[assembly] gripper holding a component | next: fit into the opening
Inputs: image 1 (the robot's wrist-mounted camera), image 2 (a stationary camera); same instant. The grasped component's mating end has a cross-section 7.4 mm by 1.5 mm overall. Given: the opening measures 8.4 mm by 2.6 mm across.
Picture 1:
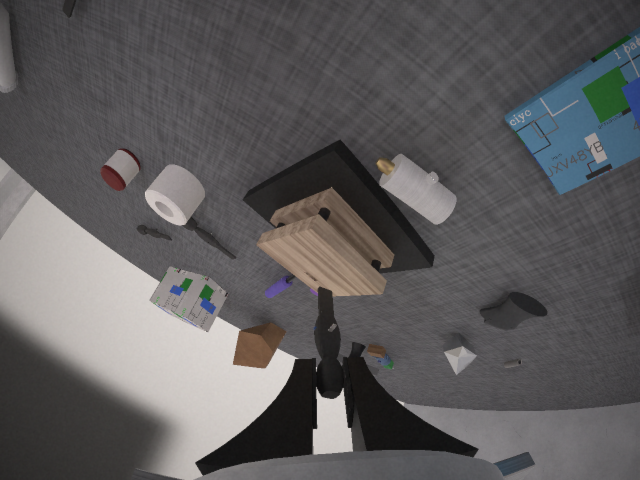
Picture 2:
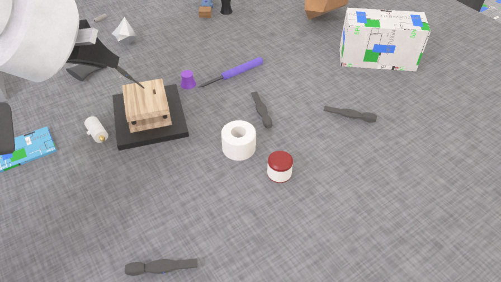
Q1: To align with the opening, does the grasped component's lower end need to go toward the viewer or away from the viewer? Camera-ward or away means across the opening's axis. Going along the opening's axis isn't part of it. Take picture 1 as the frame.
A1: away
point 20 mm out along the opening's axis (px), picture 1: [296, 310]
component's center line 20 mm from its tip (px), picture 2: [129, 77]
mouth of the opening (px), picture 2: [154, 91]
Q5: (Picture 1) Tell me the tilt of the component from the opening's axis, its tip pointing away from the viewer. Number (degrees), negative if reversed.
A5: 29.1
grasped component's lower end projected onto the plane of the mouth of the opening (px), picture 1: [329, 278]
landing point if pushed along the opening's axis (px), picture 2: [144, 91]
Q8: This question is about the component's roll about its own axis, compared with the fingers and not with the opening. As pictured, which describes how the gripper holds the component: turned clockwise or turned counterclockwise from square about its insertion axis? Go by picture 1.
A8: It's held turned clockwise from square.
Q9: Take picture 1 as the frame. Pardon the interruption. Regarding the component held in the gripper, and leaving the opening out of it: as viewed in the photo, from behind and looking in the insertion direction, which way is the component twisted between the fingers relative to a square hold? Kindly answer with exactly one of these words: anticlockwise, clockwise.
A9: clockwise
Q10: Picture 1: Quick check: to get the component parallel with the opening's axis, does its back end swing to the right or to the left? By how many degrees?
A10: 16.1° left
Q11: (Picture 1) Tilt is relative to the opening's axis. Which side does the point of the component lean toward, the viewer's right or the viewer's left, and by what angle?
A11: The viewer's left, 16.1°
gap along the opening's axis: 6 mm
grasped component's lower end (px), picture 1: [324, 289]
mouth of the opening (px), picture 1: [311, 277]
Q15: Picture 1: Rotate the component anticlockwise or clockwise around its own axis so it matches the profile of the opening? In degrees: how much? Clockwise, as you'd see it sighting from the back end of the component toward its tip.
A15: Hard to tell from this view: somewhere between 36.0° clockwise and 4.0° clockwise. A closer look or another angle would help.
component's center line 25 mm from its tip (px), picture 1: [327, 327]
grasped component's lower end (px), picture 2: [143, 87]
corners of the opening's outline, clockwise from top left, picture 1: [304, 272], [307, 272], [318, 281], [315, 281]
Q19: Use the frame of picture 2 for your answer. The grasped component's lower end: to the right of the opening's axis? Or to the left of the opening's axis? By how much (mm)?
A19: 11 mm left
